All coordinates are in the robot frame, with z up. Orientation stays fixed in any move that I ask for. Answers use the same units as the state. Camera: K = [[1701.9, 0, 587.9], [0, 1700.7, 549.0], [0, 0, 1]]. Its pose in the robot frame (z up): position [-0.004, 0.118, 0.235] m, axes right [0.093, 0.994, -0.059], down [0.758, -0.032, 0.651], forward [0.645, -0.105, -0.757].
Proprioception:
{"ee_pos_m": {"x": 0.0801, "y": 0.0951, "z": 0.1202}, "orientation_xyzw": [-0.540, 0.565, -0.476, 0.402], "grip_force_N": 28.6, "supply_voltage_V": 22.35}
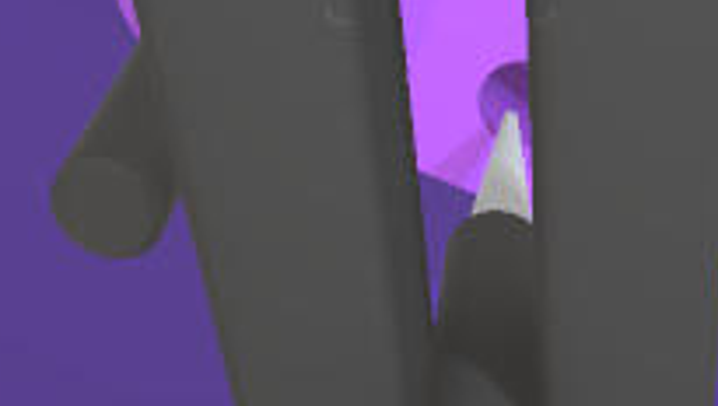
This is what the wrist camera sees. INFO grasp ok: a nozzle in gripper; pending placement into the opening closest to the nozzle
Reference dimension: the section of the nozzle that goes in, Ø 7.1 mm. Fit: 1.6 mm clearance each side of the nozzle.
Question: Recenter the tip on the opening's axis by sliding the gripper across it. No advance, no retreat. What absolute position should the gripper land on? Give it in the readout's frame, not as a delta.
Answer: {"x": 0.0802, "y": 0.0963, "z": 0.1202}
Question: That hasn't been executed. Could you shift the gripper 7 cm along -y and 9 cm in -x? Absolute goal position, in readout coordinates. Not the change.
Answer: {"x": -0.0099, "y": 0.0251, "z": 0.1202}
